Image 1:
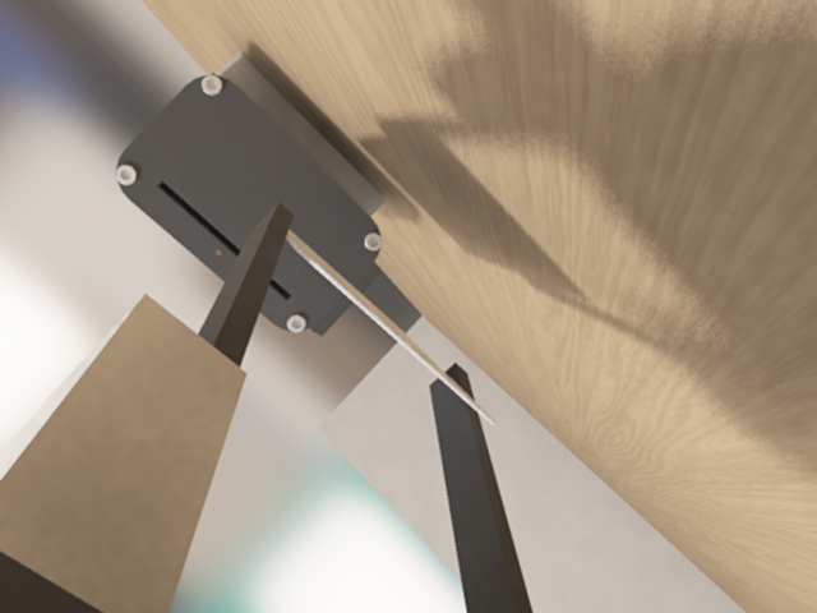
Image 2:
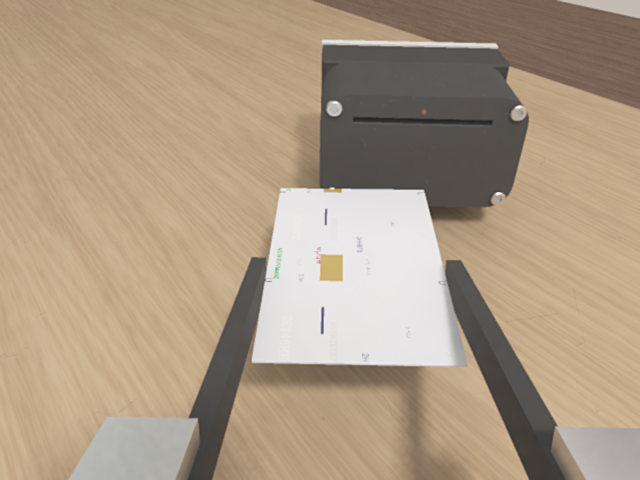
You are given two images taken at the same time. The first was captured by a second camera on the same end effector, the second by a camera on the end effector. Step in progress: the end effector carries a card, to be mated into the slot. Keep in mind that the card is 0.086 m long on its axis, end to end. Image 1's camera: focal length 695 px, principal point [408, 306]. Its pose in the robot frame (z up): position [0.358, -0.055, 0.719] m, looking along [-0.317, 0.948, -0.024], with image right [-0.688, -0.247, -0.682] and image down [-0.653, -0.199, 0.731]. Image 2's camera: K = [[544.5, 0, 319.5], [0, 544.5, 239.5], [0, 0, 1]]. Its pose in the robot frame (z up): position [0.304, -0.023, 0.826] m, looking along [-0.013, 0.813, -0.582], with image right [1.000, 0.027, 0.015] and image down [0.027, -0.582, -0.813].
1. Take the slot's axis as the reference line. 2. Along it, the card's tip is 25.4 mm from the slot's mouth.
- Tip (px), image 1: [335, 272]
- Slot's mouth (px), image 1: [227, 242]
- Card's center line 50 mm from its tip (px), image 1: [366, 304]
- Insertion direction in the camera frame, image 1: [-0.25, -0.20, 0.95]
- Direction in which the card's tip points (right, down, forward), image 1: [-0.25, -0.20, 0.95]
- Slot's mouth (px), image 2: [422, 121]
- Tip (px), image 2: [352, 190]
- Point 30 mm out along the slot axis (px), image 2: [433, 156]
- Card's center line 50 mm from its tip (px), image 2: [355, 273]
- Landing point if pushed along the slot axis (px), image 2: [350, 159]
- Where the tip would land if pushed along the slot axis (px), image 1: [324, 261]
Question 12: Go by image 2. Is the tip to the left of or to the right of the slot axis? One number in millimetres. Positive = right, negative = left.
-31.0
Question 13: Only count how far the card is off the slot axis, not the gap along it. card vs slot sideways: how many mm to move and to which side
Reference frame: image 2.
31.0 mm, right
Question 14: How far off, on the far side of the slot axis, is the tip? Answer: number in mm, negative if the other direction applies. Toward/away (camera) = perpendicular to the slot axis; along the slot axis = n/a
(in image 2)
10.4
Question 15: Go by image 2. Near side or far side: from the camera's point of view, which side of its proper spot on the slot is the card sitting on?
Far side
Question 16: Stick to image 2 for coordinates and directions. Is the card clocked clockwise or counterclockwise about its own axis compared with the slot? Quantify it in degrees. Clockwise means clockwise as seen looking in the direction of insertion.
Counterclockwise, 1°
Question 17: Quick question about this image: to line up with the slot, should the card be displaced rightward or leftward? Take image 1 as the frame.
It should be displaced leftward.
